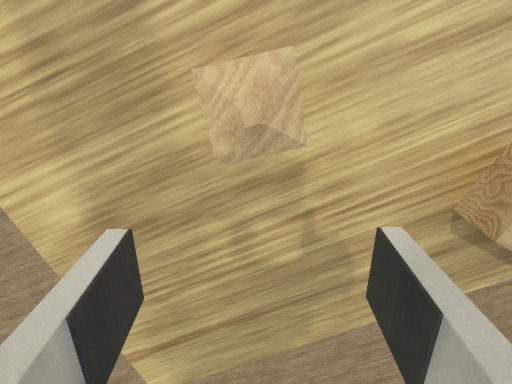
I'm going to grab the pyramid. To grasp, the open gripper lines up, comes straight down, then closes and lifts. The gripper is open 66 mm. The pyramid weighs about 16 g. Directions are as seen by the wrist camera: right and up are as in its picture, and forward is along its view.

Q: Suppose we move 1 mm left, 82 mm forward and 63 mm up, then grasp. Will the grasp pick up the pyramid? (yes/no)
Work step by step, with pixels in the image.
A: Open fingertips: (192, 113) and (314, 113)
Their height above the table: 13 mm
Way in: clear.
The fingers overlap it by 8 mm from their tips.
They meet a corner or a slope.
That's too steep for friction to hold.
Answer: no
